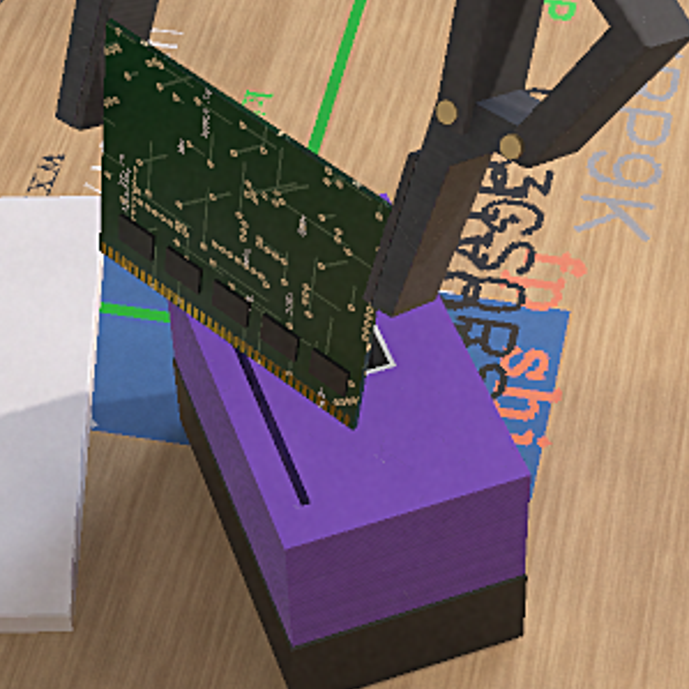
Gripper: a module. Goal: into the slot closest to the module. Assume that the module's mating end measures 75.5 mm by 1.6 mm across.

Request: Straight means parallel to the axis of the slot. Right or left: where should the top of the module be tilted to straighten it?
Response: left
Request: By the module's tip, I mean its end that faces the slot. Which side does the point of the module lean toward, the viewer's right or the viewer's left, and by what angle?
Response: The viewer's left, 7°
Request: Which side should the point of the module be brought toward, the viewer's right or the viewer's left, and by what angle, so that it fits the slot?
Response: The viewer's right, 7°
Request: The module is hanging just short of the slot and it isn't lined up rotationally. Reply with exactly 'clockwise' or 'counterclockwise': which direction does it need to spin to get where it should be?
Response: clockwise
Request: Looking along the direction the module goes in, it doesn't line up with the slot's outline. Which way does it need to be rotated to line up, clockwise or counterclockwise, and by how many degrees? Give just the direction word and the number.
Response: clockwise 31
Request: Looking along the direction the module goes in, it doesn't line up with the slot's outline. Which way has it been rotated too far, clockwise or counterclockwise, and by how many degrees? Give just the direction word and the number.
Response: counterclockwise 31
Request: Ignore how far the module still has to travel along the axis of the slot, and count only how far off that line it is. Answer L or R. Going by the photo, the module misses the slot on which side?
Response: L
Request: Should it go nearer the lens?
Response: No
